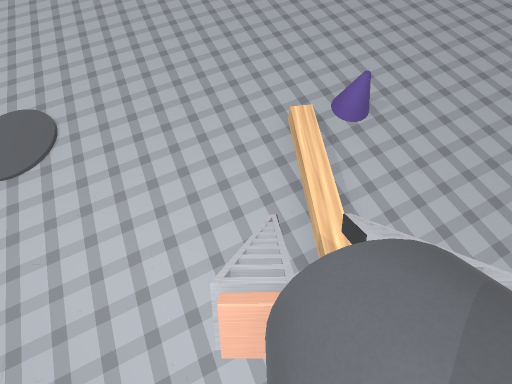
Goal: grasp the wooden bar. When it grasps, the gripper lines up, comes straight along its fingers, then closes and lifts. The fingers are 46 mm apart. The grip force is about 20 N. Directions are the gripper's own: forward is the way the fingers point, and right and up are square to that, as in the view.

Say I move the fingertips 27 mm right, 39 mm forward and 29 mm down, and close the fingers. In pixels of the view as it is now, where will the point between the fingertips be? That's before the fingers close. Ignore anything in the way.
[327, 233]

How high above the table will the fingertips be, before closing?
11 mm

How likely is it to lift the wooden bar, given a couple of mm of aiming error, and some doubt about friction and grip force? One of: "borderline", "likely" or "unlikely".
likely
